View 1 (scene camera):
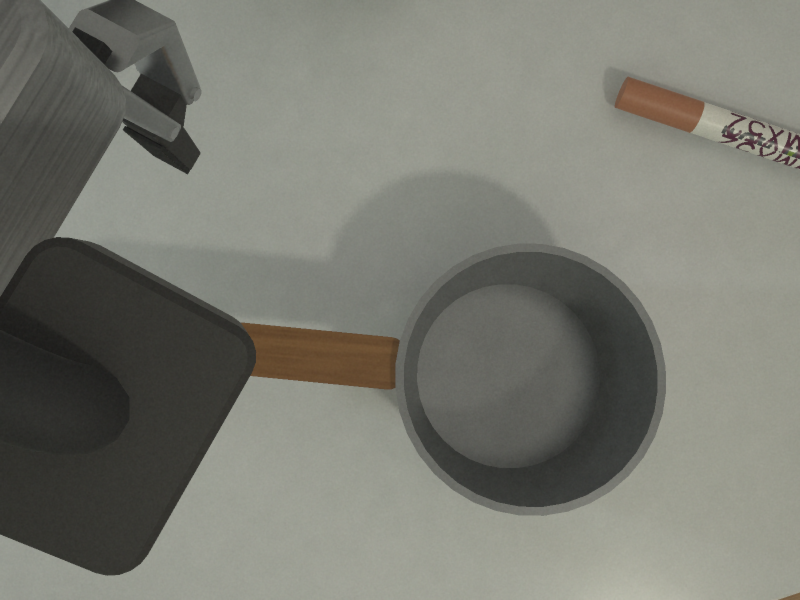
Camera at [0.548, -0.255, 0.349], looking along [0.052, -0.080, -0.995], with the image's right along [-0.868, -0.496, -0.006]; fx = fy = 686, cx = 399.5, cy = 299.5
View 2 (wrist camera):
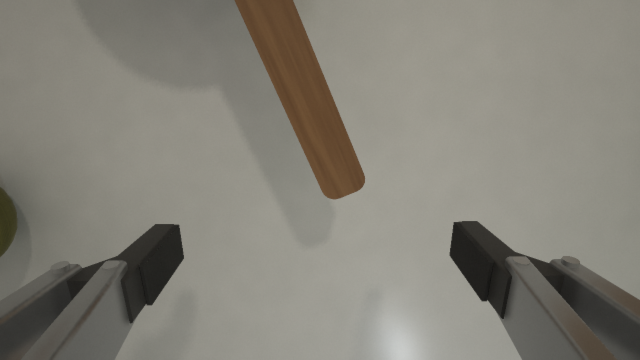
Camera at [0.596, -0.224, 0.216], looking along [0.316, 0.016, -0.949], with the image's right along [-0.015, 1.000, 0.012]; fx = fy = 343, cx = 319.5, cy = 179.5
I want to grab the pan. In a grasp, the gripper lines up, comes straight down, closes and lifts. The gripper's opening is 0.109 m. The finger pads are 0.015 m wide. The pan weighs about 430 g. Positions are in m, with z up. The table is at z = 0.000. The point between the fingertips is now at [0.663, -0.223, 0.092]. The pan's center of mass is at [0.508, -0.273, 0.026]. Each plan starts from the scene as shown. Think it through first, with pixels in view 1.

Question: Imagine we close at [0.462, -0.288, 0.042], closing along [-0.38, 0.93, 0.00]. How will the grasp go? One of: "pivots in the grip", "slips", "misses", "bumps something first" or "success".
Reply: Open fingertips: [596, 522] and [622, 276]
Their height above the table: 0.042 m
Way in: clear.
The fingers overlap it by 0.022 m from their tips.
They meet a corner or a slope.
That's too steep for friction to hold.
Answer: slips

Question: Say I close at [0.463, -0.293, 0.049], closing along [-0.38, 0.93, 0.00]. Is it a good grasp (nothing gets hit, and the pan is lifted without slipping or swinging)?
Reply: Open fingertips: [604, 515] and [630, 264]
Their height above the table: 0.049 m
Way in: clear.
The fingers overlap it by 0.015 m from their tips.
They meet a corner or a slope.
That's too steep for friction to hold.
Answer: No.
